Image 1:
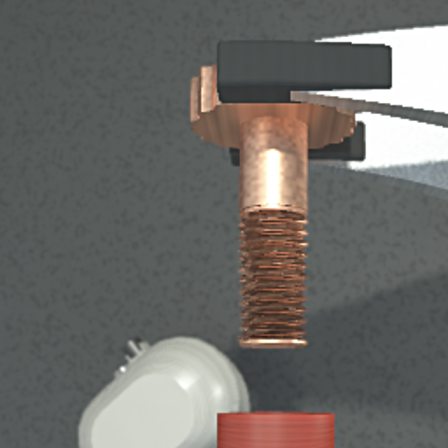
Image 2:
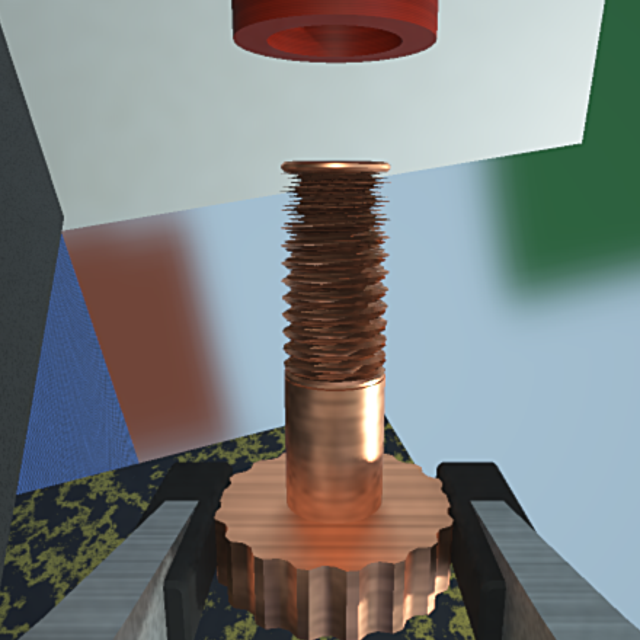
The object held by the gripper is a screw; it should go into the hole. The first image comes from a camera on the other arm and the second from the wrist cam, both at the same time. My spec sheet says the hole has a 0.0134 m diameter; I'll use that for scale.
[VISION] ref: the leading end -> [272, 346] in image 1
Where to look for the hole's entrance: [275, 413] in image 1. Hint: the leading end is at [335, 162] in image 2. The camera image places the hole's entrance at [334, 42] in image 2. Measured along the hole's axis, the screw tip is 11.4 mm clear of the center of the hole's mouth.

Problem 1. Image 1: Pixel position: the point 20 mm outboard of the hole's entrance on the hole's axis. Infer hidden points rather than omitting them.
[276, 296]
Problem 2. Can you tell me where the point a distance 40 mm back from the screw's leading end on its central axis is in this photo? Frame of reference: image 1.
[273, 122]
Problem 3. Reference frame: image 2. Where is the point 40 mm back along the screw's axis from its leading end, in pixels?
[334, 504]
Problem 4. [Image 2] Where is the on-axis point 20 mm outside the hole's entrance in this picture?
[334, 245]
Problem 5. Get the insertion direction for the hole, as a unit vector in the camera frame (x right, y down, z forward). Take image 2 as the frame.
[0.00, -0.97, -0.25]
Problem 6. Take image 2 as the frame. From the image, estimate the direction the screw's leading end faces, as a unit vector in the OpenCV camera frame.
[0.00, -0.97, -0.25]
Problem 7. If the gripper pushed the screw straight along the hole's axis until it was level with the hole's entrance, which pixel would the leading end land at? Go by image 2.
[335, 43]
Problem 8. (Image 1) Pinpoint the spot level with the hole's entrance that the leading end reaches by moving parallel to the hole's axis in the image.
[272, 413]
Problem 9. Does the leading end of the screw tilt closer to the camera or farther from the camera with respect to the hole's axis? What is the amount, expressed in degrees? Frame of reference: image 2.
closer, 0.2 deg
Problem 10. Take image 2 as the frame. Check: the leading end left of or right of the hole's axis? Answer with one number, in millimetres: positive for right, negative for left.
0.1
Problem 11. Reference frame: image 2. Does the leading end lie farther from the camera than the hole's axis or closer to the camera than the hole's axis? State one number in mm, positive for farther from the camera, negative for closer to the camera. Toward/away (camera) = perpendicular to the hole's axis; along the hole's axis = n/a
0.5
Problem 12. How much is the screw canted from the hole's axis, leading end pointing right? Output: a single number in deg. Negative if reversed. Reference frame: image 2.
0.1
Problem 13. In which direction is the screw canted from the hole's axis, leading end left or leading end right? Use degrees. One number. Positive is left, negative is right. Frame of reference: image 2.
-0.1
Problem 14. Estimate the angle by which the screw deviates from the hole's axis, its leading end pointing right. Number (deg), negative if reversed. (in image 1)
0.2
